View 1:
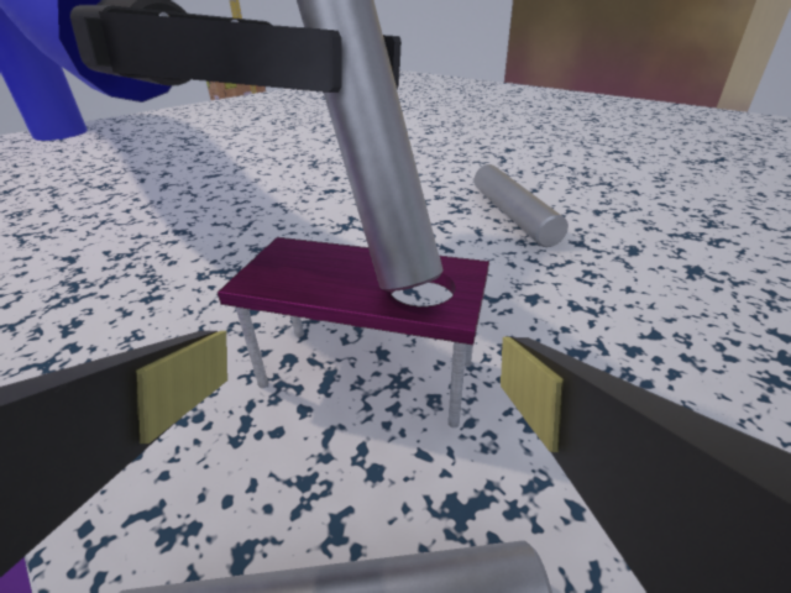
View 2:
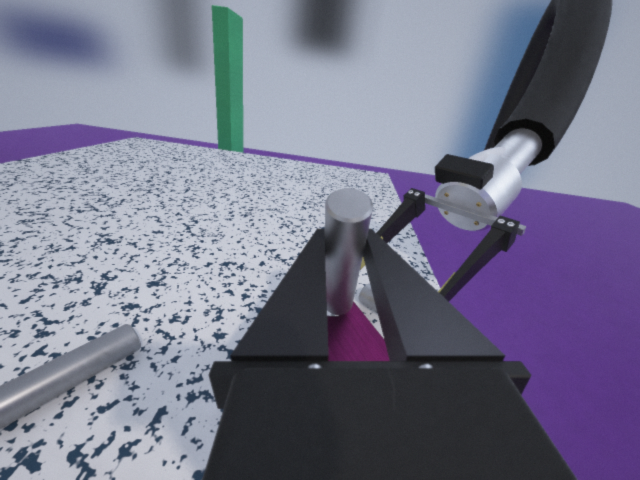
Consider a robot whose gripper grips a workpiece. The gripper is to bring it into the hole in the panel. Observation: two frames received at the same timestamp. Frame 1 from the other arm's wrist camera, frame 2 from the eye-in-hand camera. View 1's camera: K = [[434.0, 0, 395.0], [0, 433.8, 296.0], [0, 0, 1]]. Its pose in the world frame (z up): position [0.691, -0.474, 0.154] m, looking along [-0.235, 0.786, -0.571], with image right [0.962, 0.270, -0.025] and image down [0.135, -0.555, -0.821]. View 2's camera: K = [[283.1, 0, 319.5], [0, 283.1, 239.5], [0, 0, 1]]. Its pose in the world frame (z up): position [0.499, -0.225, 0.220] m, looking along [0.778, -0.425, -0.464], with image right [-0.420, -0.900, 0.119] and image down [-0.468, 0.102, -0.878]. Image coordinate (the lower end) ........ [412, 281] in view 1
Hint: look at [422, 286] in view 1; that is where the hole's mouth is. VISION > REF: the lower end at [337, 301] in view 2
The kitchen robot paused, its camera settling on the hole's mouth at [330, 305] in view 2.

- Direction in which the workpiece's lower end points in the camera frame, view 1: [0.27, 0.94, 0.22]
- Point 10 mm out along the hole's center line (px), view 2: [332, 296]
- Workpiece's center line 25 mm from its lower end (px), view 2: [339, 287]
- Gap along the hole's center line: 5 mm
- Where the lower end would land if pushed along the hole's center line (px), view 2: [337, 306]
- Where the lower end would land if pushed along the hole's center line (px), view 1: [412, 292]
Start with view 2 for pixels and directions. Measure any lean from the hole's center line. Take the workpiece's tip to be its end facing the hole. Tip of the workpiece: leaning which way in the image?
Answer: Right
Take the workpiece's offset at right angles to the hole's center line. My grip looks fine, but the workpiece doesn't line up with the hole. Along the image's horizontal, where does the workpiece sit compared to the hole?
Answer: To the right of it.
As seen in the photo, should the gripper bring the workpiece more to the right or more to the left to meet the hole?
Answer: It should bring it more to the left.
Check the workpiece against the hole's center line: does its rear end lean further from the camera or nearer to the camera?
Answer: Nearer
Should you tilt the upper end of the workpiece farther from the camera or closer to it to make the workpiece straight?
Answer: farther
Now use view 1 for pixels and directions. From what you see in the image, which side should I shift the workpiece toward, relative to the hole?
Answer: The right
